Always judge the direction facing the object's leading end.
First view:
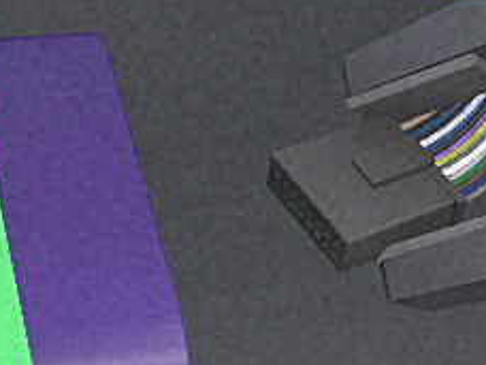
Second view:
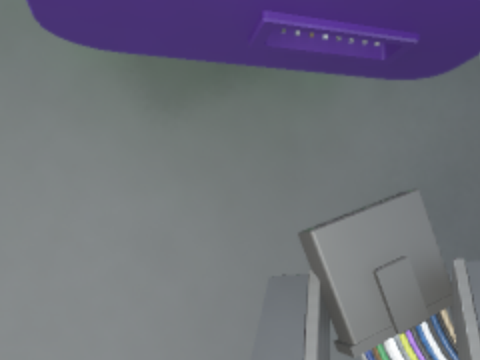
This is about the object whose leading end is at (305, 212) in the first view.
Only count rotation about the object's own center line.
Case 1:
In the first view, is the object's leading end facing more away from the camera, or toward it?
toward
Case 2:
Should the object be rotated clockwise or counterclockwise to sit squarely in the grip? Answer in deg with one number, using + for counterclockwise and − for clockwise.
-28
